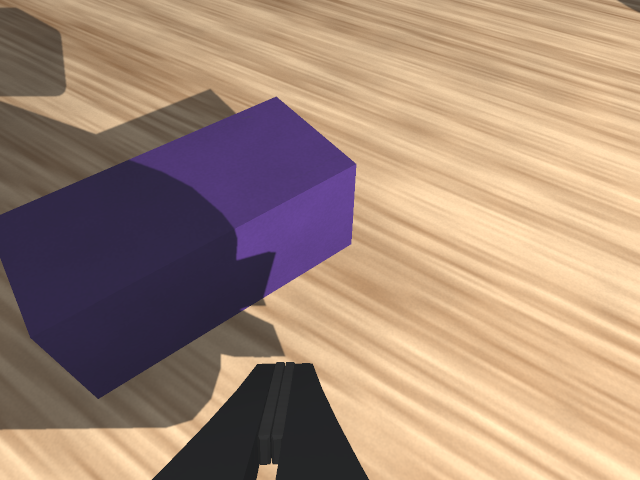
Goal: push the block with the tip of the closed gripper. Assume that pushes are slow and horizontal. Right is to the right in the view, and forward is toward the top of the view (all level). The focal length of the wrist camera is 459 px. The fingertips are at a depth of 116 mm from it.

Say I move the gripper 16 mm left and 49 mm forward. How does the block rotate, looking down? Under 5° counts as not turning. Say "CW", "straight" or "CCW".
CCW

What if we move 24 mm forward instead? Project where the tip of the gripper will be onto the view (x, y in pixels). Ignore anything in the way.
(289, 292)

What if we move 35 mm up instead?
(272, 299)

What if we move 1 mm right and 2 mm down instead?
(291, 374)

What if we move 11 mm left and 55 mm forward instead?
(260, 211)
